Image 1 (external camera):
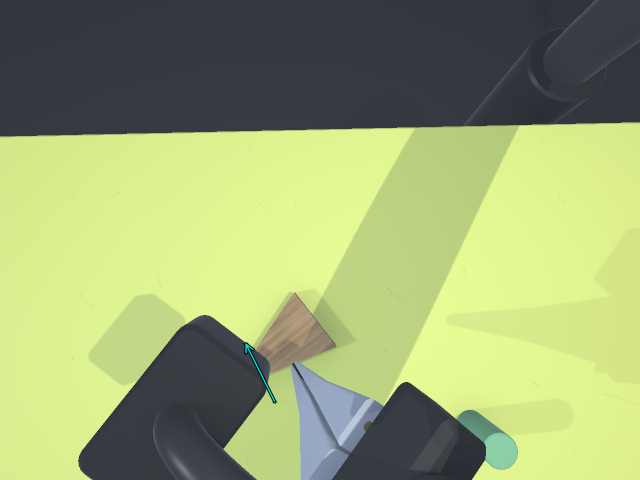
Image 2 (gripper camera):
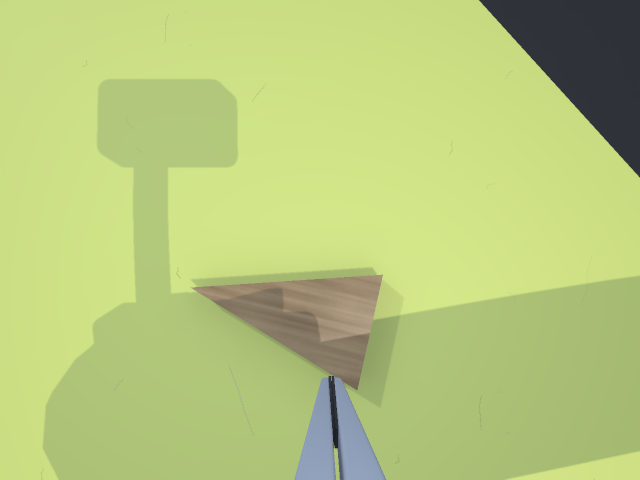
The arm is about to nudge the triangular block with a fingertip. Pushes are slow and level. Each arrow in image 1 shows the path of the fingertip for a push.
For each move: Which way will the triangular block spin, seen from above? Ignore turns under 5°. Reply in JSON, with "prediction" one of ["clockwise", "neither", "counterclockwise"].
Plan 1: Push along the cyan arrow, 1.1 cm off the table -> {"prediction": "clockwise"}
